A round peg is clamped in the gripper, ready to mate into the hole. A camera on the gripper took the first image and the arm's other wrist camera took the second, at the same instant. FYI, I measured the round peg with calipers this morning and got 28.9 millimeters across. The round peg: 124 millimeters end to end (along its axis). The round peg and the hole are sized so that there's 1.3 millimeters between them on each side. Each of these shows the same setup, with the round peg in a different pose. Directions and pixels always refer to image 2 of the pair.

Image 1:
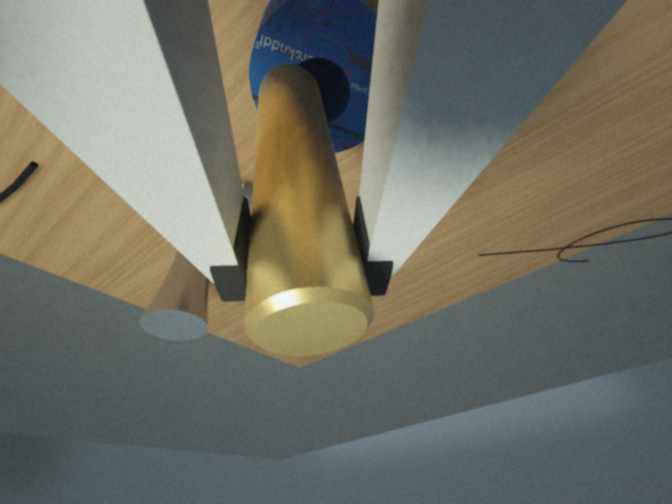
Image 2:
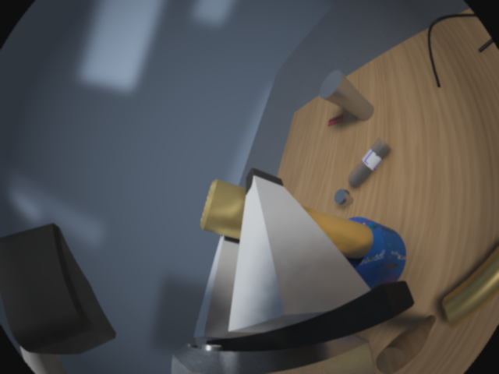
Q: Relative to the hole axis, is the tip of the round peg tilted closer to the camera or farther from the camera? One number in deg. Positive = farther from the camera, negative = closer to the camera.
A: -3

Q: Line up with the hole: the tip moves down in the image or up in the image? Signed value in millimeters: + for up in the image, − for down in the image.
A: -9.8

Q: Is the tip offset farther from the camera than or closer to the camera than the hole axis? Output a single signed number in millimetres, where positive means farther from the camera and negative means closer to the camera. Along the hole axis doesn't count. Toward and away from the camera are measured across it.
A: -9.9

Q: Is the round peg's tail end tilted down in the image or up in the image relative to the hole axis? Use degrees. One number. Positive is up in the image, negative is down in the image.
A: -1

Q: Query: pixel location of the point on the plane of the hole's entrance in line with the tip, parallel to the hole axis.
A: (362, 241)

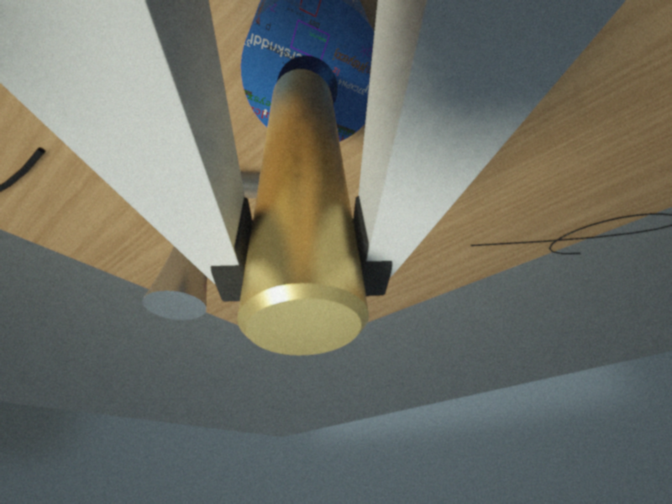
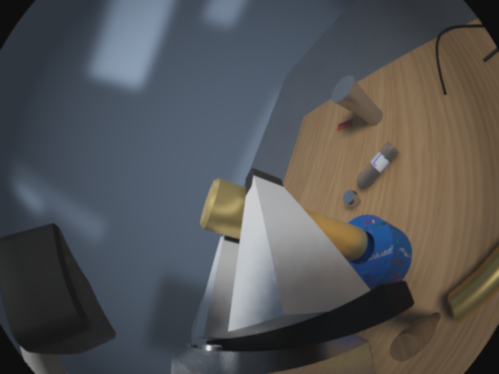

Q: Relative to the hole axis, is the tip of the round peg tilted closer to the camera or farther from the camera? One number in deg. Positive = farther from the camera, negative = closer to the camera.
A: 2

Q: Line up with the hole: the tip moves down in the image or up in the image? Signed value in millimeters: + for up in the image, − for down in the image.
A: -1.8

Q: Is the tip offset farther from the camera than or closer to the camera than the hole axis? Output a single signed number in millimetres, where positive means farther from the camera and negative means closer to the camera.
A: -1.6

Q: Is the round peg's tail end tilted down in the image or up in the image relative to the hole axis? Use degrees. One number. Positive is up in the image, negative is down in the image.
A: -2

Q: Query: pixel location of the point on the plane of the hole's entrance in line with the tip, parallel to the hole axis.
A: (362, 245)

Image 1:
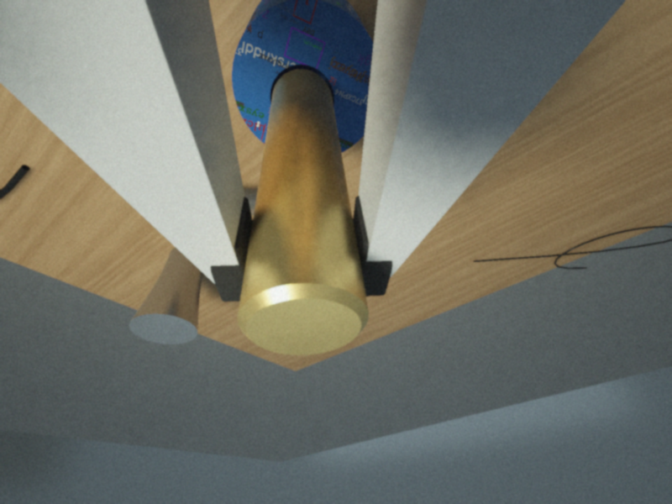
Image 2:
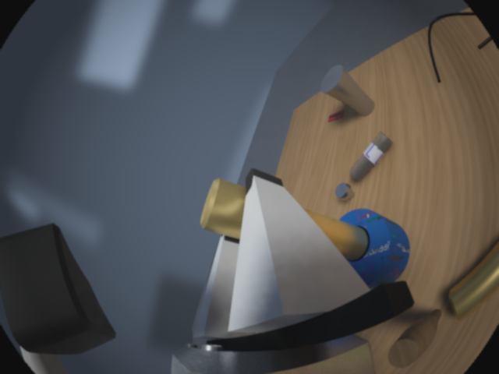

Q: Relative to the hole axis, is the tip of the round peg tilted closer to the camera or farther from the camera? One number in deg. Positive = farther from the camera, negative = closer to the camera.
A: 0

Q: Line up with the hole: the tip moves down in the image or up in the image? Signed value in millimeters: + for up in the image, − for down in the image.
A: 0.0

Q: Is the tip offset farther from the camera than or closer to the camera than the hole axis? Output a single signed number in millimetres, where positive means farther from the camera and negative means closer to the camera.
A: 0.0

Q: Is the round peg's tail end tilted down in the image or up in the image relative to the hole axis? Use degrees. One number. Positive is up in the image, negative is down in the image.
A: 0

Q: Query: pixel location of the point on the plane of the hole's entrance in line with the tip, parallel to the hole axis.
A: (355, 243)

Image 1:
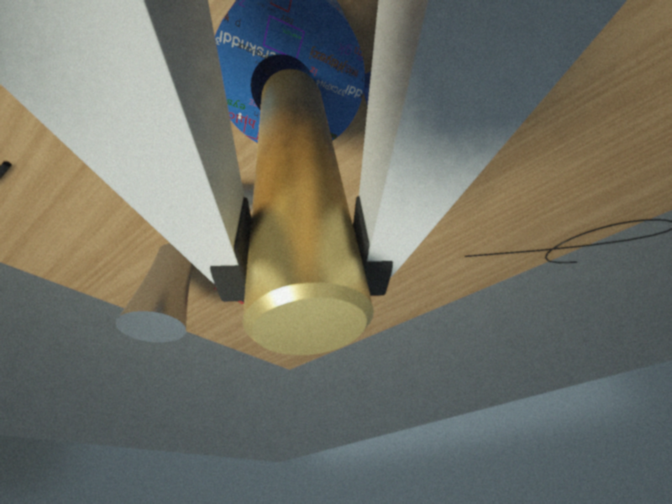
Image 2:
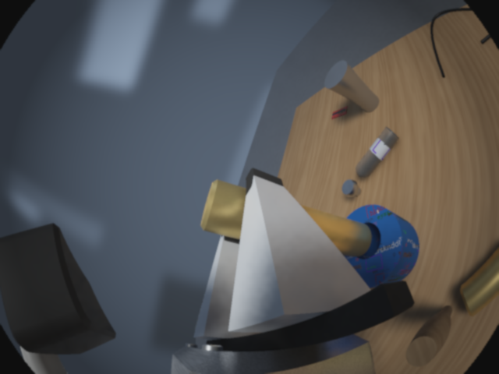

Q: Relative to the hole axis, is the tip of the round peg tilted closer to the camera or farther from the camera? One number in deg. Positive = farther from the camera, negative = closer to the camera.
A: -1

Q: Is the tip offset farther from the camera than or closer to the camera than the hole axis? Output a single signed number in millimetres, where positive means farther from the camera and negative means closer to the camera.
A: 5.0

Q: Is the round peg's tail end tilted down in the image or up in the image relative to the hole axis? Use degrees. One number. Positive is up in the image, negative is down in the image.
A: -2

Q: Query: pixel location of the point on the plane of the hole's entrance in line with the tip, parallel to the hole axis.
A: (360, 240)
